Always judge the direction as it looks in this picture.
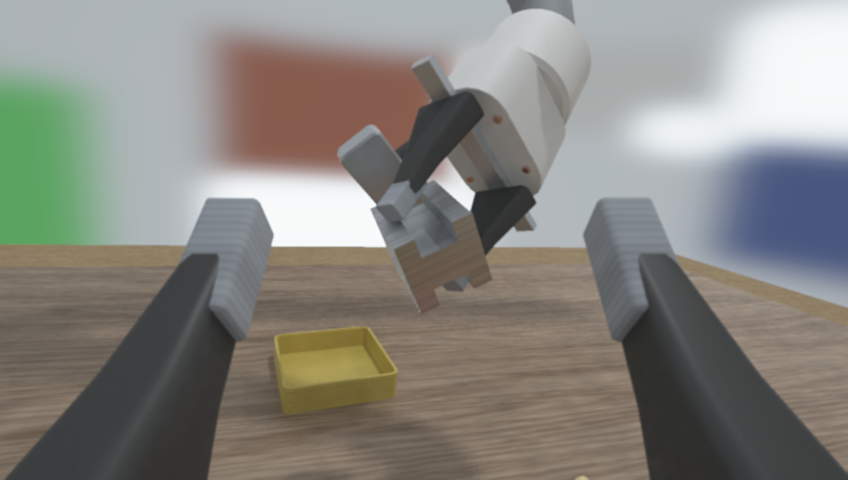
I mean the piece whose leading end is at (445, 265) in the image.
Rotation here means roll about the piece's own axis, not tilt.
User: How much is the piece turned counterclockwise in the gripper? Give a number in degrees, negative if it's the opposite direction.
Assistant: -16
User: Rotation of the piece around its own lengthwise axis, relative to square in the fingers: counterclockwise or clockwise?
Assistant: Clockwise
